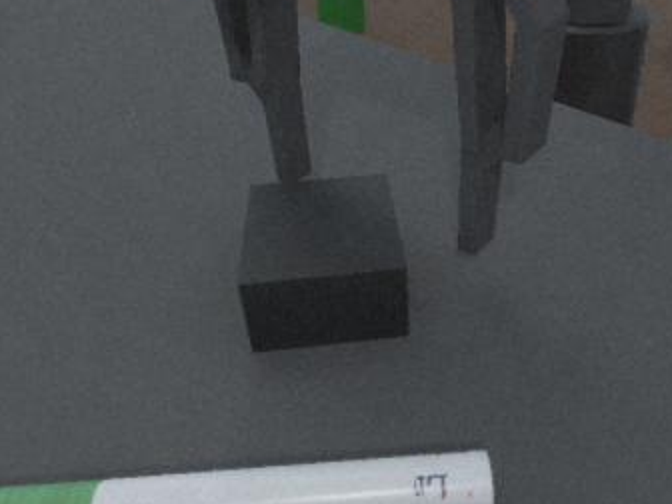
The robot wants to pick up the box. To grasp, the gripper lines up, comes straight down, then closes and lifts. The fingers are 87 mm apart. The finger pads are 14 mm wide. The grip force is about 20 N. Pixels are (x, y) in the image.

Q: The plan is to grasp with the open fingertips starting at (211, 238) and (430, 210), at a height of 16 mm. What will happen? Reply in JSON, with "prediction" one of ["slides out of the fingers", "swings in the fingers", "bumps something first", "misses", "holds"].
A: {"prediction": "holds"}
